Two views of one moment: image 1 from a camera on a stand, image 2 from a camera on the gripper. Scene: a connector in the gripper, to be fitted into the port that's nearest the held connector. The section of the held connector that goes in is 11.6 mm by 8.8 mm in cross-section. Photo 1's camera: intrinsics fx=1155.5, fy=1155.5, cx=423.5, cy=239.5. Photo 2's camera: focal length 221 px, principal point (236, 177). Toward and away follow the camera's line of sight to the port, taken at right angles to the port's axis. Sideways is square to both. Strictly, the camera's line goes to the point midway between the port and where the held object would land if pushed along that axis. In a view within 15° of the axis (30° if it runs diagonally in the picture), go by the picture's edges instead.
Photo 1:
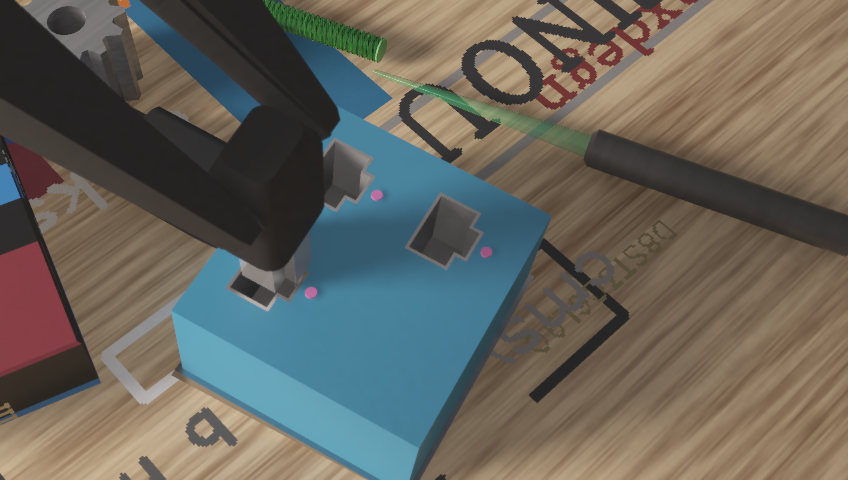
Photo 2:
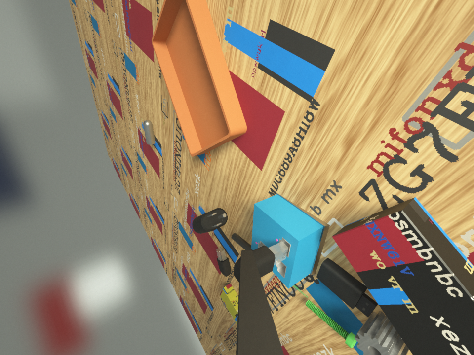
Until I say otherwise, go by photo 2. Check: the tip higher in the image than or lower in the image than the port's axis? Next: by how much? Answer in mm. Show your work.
Tip at (284, 250), port at (285, 247)
Gap along the axis ≈ 0.6 mm
Pushed straight in, it lands at (284, 249)
Its miss has a component of 1.6 px toward the bottom of the picture
Scale that way ≈ 1.49 px/mm
Offset = 1.6 / 1.49 = 1.1 mm
=> Lower, 1.1 mm
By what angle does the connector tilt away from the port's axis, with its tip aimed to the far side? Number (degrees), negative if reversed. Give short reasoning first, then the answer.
If it were straight, the connector would be seen about 58° from end-on
It's seen about 54° from end-on
Its rear end leans 58 - 54 = 4° to the near side, so its tip points to the far side
=> 4
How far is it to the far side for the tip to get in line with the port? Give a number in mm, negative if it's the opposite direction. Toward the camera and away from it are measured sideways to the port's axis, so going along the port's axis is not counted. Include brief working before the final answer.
Photo 2: tip at (284, 250), port at (285, 247)
Photo 1: tip at (276, 257), port at (267, 269)
Let g be the gap along the axis, d the offset away from photo 2's camera, and s the offset downward in photo 2
s ≈ 1.1 mm
In photo 2 it looks 1.8 mm out along the axis: 0.84 g + 0.54 d = 1.8
In photo 1 it looks 1.6 mm across the axis (right is positive): 0.9 d - 0.44 s = 1.6
Solving: g = 0.7 mm, d = 2.3 mm
=> -2.3
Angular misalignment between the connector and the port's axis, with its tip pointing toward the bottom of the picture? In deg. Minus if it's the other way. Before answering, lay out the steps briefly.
Tip at (284, 250)
30 mm back along its center line: (250, 266)
If it were straight, that would be at (250, 269)
The difference has a component of 2.3 px toward the top of the picture
At about 1.64 px/mm, that's 2.3 / 1.64 = 1.4 mm
Its rear end leans asin(1.4 / 30) = 3° that way, so its tip points toward the bottom of the picture
=> 3
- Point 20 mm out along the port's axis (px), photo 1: (266, 211)
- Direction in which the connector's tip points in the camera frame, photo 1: [-0.06, 0.42, 0.91]
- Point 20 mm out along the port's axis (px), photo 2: (263, 260)
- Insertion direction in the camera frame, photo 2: [0.83, -0.27, 0.48]
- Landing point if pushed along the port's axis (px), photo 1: (276, 259)
